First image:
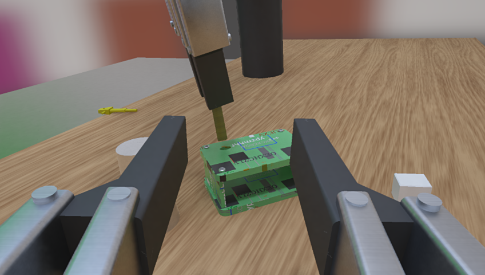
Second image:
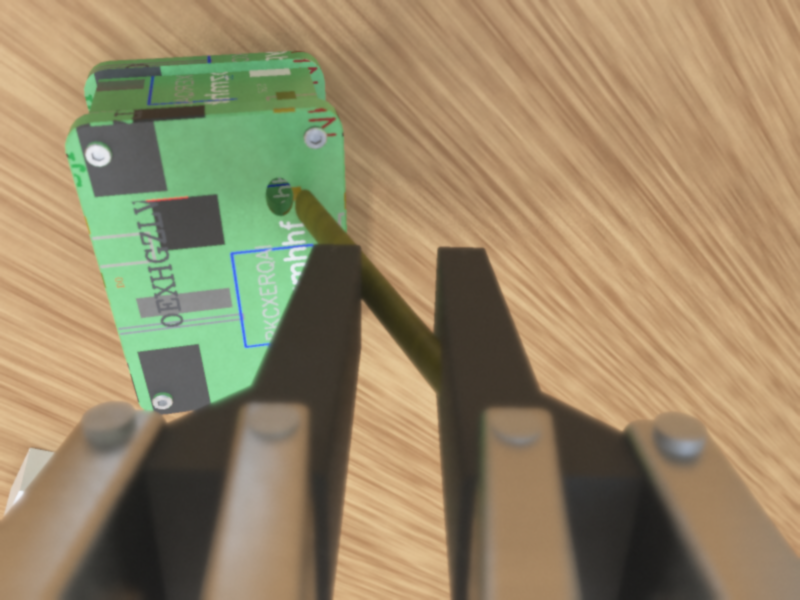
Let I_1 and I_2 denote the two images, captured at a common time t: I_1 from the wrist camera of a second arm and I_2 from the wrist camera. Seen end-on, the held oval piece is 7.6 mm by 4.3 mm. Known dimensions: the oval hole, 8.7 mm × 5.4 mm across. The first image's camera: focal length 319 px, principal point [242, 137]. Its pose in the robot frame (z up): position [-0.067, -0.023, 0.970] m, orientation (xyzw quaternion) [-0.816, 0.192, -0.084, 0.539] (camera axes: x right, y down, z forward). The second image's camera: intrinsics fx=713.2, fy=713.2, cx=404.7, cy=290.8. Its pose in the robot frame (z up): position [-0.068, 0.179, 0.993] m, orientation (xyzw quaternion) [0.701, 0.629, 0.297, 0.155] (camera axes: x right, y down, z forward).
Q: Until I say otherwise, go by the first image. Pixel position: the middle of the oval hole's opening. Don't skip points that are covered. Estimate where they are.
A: [225, 148]

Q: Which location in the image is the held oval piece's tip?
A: [222, 140]

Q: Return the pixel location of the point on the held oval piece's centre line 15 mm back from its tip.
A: [219, 120]

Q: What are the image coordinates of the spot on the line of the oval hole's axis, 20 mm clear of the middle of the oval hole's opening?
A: [222, 123]

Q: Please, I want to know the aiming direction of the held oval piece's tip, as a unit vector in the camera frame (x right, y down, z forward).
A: [0.17, 0.97, 0.17]

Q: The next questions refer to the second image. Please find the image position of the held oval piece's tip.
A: [305, 206]

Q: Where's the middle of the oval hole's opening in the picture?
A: [279, 197]

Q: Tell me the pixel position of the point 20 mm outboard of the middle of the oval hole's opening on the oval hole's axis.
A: [289, 253]

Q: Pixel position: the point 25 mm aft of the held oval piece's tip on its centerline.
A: [360, 272]

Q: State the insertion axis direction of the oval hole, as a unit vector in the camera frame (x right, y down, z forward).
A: [-0.22, -0.59, 0.78]

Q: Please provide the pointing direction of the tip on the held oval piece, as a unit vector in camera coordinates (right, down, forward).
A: [-0.47, -0.53, 0.71]

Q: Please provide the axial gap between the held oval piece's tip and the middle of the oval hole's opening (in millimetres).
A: 4.8

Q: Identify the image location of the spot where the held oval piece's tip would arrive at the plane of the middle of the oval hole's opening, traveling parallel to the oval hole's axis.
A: [302, 194]

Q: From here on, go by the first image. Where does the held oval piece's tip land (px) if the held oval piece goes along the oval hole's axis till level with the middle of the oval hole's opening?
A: [223, 145]

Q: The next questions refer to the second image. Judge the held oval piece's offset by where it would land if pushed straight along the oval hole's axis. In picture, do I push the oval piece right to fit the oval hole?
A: No

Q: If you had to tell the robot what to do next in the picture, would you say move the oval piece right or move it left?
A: I'd say move it left.

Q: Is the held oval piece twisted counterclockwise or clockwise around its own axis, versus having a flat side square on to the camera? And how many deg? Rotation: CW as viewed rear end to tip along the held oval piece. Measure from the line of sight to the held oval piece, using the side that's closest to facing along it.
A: 26° clockwise

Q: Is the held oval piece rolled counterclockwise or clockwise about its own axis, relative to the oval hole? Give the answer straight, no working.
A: counterclockwise

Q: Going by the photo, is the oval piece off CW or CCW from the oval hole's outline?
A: It's off 4° CCW.

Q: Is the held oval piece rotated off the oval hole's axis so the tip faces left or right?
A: left

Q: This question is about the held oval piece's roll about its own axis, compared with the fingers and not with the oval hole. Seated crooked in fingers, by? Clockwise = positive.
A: -4°
